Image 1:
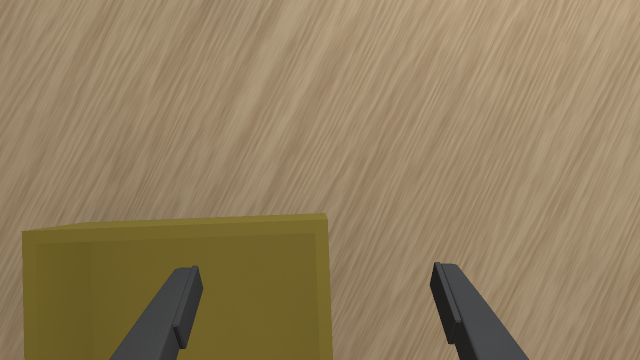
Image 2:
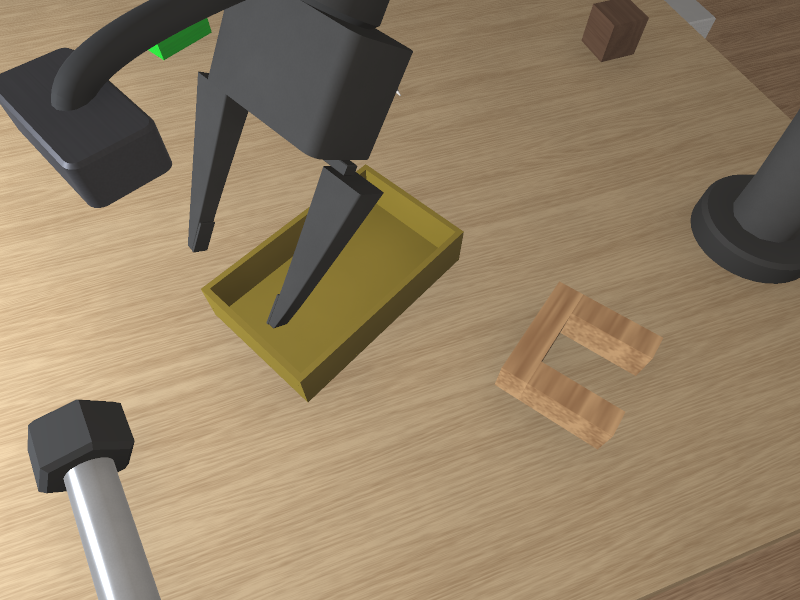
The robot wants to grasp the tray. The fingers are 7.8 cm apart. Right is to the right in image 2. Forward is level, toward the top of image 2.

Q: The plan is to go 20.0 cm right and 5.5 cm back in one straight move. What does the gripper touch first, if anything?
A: The tray
